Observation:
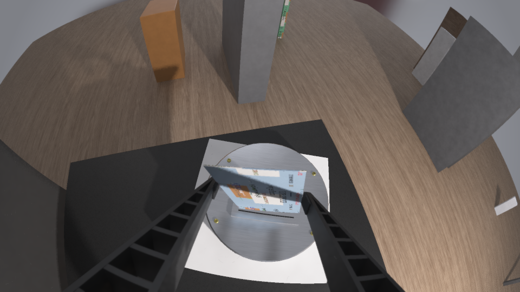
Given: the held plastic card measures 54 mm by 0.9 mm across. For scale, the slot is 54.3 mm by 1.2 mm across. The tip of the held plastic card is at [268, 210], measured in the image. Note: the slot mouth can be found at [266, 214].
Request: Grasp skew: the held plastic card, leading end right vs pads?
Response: yes
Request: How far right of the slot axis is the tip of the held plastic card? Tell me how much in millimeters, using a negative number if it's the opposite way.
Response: 0.0
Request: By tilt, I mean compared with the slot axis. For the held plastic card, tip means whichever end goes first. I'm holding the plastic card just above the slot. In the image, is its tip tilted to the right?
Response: Yes
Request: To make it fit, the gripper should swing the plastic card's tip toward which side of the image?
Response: Left
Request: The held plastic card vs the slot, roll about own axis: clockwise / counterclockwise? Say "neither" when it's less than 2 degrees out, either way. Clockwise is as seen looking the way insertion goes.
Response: neither
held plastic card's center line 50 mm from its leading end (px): [261, 192]
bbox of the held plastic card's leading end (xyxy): [240, 207, 297, 213]
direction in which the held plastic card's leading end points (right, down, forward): [0.12, 0.55, 0.82]
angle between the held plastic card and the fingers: 47 degrees
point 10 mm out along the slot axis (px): [267, 212]
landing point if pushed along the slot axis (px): [266, 214]
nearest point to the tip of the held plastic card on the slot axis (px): [268, 210]
